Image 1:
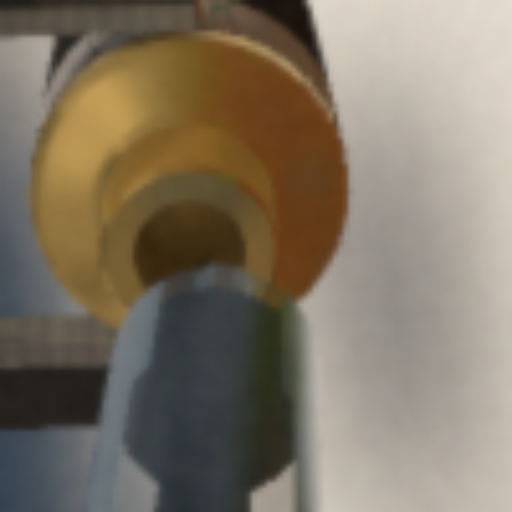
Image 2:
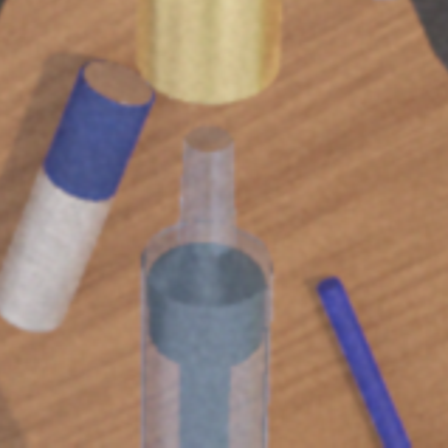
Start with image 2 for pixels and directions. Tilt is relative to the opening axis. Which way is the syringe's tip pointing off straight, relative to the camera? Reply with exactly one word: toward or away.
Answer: away

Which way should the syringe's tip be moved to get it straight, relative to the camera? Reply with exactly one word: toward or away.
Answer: toward

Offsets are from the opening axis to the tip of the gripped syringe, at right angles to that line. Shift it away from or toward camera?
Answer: Toward
